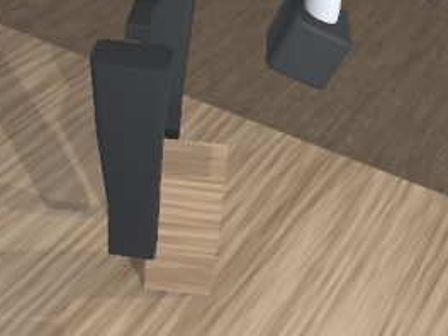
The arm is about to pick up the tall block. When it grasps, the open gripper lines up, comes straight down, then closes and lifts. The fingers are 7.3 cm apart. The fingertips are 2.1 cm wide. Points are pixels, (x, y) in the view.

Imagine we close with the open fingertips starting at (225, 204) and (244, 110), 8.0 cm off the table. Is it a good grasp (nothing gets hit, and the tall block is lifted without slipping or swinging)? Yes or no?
No
